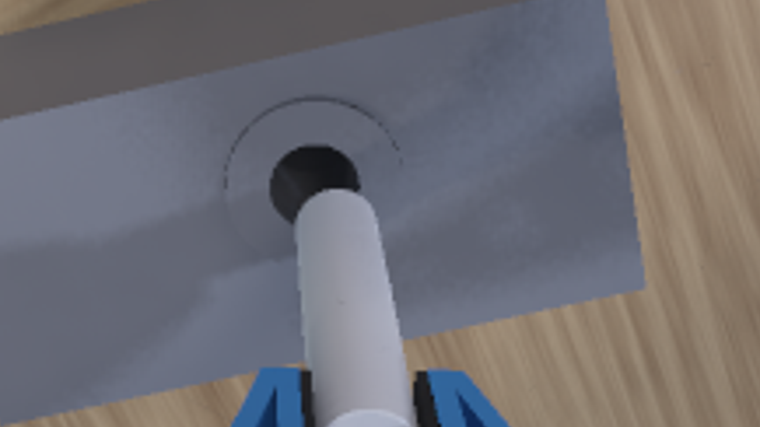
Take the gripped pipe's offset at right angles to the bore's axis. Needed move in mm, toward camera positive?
2.8 mm
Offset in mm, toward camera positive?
-2.8 mm
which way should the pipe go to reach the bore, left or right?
left
